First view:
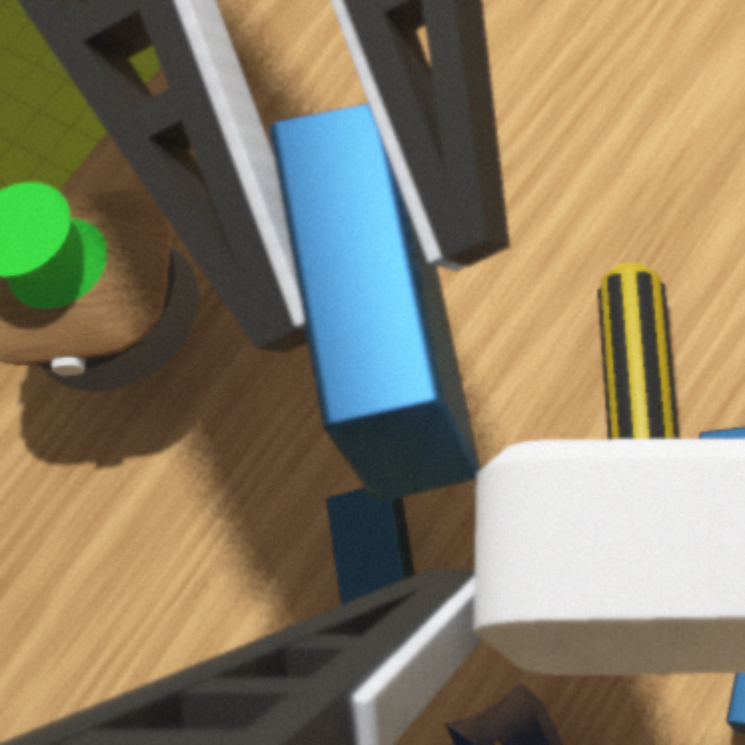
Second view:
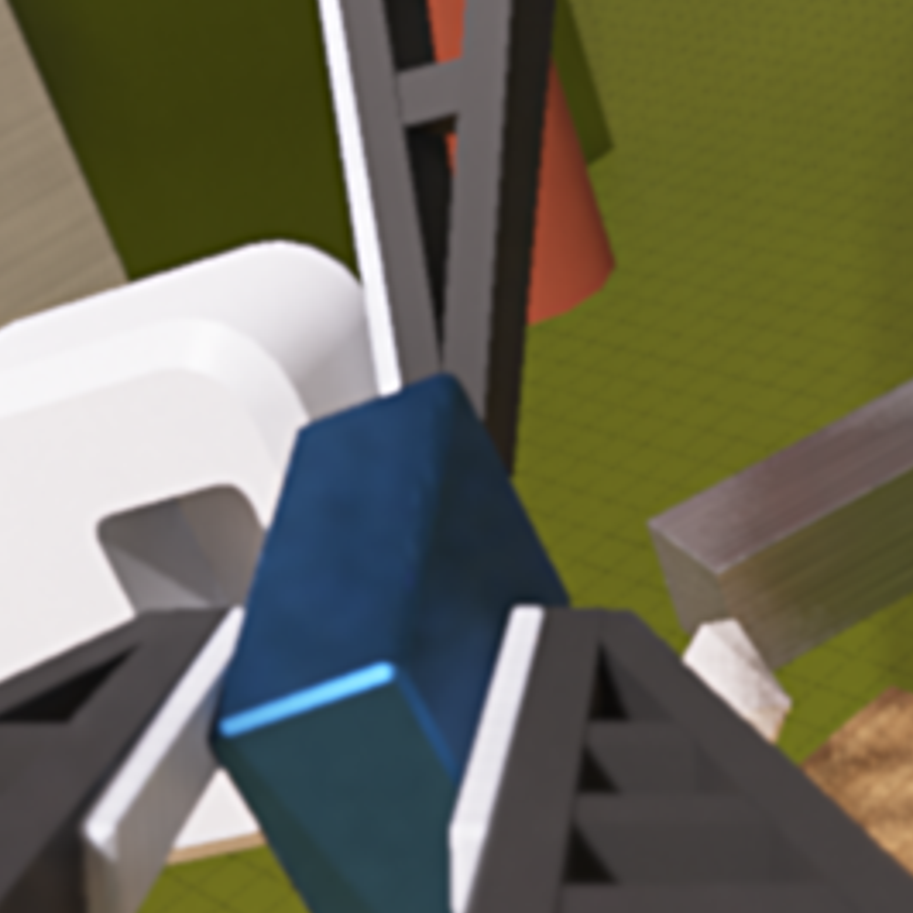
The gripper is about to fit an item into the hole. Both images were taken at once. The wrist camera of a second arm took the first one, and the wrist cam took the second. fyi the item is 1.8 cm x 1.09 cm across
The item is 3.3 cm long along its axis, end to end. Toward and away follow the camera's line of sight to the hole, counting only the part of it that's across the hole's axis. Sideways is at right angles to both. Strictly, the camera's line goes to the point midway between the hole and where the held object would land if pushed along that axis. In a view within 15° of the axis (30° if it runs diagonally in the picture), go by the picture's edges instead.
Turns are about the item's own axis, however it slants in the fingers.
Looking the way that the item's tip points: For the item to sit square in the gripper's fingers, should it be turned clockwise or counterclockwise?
clockwise
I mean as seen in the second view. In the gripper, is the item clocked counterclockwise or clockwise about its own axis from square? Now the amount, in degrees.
counterclockwise, 22 deg
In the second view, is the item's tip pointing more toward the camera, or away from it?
away
